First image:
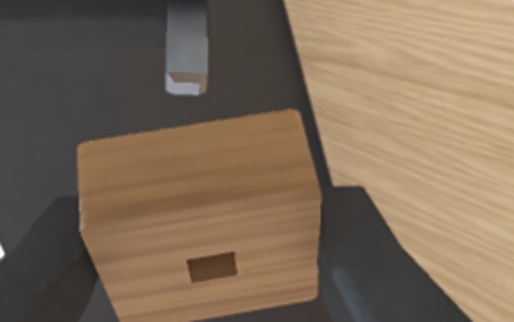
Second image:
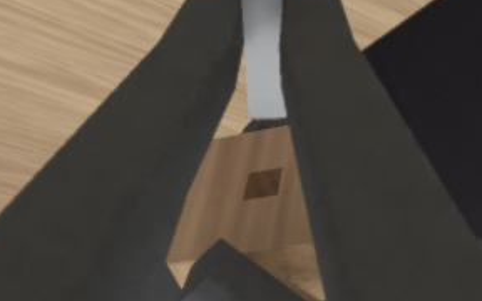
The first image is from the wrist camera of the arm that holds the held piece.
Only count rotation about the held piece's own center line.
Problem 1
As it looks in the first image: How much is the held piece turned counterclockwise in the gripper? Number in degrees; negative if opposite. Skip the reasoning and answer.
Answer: 1

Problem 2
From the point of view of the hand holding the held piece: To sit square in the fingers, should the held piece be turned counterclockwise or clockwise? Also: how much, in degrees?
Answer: 1° clockwise

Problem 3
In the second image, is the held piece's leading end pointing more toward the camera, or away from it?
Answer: Toward
